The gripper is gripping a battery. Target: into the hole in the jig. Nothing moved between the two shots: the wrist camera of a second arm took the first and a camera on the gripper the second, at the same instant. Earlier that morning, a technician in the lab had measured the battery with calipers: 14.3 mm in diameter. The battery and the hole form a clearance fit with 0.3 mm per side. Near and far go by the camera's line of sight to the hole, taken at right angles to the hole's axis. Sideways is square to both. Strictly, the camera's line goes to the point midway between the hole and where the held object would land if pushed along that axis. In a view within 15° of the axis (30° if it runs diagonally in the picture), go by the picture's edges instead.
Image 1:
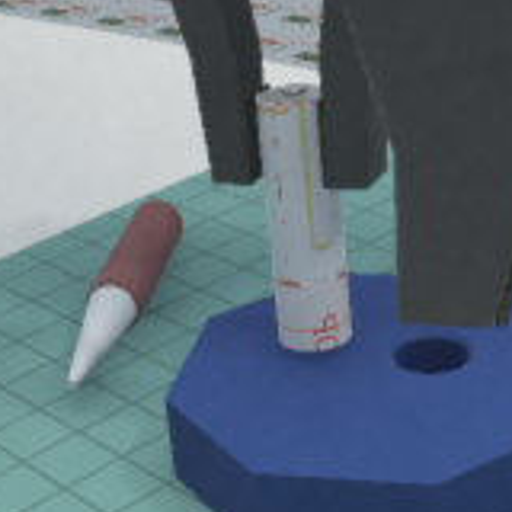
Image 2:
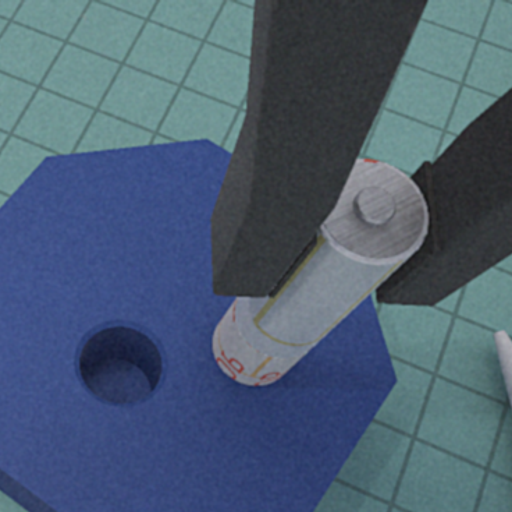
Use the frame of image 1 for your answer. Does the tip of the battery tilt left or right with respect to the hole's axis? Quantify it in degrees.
1° right

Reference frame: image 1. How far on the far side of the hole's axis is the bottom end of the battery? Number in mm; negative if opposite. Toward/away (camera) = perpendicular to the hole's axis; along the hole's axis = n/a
5.4

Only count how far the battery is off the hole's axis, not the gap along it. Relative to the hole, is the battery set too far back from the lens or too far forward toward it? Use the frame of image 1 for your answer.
Too far back from the lens, 5.4 mm.

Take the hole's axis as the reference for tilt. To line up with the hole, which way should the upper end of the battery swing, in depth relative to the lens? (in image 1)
Toward the lens

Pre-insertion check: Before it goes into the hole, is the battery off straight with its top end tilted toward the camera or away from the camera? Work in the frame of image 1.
Its top end is tilted 5° away from the camera.

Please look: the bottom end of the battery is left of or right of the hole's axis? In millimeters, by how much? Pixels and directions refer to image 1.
22.6 mm left

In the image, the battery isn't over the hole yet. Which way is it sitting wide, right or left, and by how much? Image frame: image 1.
Left, 22.6 mm
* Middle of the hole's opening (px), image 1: (431, 352)
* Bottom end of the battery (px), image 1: (315, 337)
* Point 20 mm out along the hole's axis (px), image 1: (429, 260)
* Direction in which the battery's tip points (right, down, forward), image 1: [0.07, 0.86, 0.50]
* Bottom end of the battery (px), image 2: (252, 347)
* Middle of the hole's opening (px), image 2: (121, 362)
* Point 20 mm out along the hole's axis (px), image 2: (133, 313)
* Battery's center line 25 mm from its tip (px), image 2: (300, 291)
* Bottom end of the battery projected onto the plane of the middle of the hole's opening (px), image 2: (250, 350)
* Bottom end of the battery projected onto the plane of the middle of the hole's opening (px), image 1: (316, 344)
